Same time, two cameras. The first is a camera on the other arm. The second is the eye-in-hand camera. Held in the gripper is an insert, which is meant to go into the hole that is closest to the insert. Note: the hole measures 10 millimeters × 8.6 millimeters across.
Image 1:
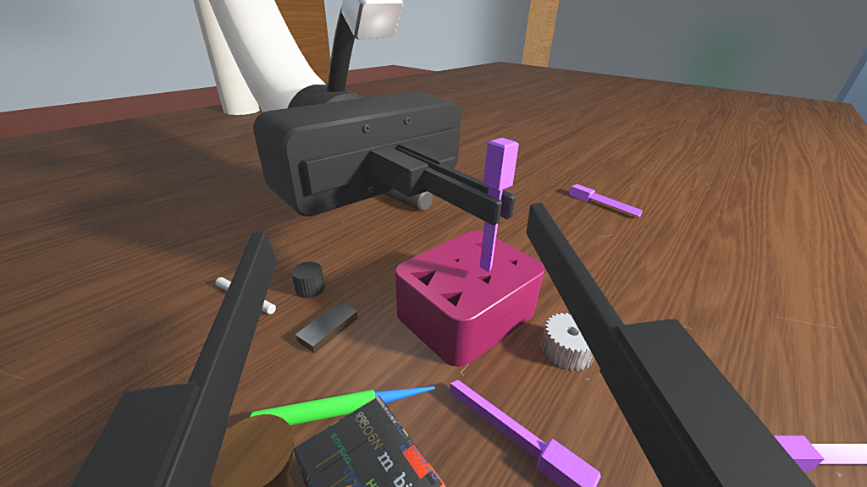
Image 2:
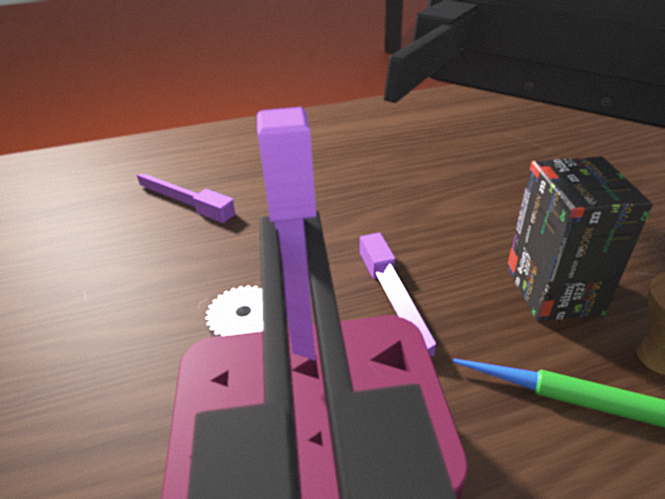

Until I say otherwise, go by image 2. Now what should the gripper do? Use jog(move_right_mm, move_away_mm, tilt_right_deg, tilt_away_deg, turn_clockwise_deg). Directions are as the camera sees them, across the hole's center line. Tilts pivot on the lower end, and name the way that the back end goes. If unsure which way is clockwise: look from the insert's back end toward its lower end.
jog(0.0, -0.2, 0, 0, 0)
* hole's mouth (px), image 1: (485, 278)
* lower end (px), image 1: (486, 268)
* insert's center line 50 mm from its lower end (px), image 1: (496, 192)
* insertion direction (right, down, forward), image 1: [-0.03, 0.84, 0.54]
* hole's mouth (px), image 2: (308, 368)
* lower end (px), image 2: (307, 351)
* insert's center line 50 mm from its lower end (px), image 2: (293, 221)
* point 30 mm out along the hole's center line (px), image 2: (302, 301)
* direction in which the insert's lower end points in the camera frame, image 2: [0.04, 0.78, 0.63]
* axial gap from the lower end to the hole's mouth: 7.9 mm
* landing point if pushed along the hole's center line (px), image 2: (308, 367)
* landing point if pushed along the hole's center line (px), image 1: (485, 278)
